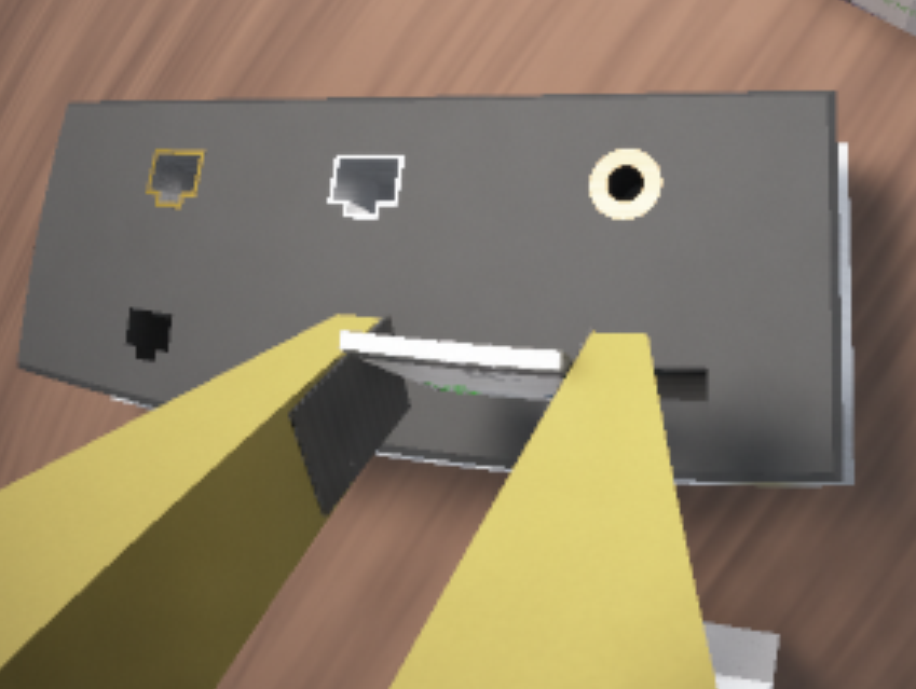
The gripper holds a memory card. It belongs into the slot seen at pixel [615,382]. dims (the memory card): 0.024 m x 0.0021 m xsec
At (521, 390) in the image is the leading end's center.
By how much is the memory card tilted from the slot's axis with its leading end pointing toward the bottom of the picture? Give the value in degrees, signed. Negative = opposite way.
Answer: 5
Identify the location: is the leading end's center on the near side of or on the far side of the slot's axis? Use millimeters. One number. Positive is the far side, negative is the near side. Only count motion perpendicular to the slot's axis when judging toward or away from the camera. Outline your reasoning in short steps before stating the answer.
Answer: Leading end at (521, 390), slot at (615, 382)
Gap along the axis ≈ 8.9 mm
Pushed straight in, it lands at (541, 394)
Its miss has a component of 70.6 px to the far side
Scale that way ≈ 6.68 px/mm
Offset = 70.6 / 6.68 = 10.6 mm
Answer: 10.6
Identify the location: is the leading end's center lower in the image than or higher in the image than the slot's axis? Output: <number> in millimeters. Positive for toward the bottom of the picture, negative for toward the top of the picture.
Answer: 3.8
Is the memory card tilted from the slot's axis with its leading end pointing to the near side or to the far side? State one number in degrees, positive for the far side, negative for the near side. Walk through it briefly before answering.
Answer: If it were straight, the memory card would be seen about 20° from end-on
It's seen about 15° from end-on
Its back end leans 20 - 15 = 5° to the near side, so its leading end points to the far side
Answer: 5
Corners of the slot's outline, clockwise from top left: (529, 363), (707, 370), (706, 400), (528, 392)
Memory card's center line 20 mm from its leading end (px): (478, 369)
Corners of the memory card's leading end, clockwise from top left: (439, 375), (608, 389), (608, 404), (437, 390)
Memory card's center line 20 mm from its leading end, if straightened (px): (462, 379)
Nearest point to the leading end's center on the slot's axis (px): (600, 378)
